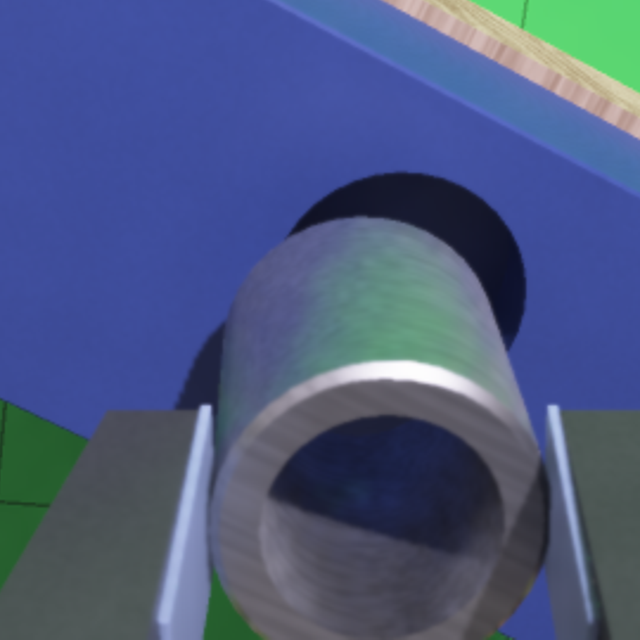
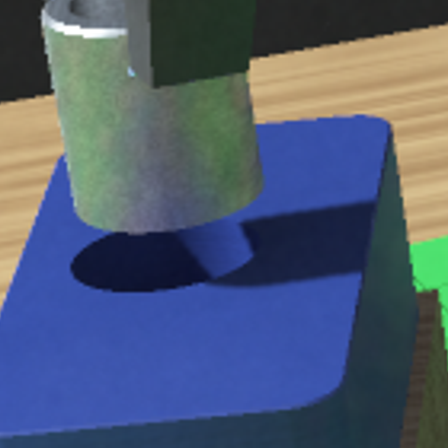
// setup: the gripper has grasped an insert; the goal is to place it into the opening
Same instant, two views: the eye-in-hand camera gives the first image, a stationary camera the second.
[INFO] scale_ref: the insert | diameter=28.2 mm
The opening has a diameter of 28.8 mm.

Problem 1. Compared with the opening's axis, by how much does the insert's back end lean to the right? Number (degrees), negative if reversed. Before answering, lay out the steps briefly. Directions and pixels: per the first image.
Leading end at (359, 346)
30 mm back along its center line: (381, 514)
If it were straight, that would be at (383, 515)
The difference has a component of 1.7 px to the left
At about 12.14 px/mm, that's 1.7 / 12.14 = 0.1 mm
Its back end leans asin(0.1 / 30) = 0° that way
=> 0
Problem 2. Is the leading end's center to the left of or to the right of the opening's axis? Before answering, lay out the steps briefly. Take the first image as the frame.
Leading end at (359, 346), opening at (398, 295)
Gap along the axis ≈ 11.2 mm
Pushed straight in, it lands at (353, 299)
Its miss has a component of 45.7 px to the left
Scale that way ≈ 8.99 px/mm
Offset = 45.7 / 8.99 = 5.1 mm
=> left
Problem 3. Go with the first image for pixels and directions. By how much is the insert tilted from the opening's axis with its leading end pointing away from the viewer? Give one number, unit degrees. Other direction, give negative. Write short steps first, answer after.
If it were straight, the insert would be seen about 27° from end-on
It's seen about 27° from end-on
Its back end leans 27 - 27 = 0°
=> 0
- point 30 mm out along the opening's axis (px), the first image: (429, 436)
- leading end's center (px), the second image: (170, 195)
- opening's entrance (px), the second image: (165, 254)
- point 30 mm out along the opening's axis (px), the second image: (134, 71)
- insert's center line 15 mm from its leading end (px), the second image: (154, 103)
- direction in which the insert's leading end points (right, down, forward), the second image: [0.08, 0.91, 0.40]
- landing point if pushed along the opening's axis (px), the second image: (181, 263)
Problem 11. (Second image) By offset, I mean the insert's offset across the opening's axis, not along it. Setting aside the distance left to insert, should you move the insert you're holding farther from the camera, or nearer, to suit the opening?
Farther
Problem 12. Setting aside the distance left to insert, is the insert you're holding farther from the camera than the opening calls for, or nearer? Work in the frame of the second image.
Nearer
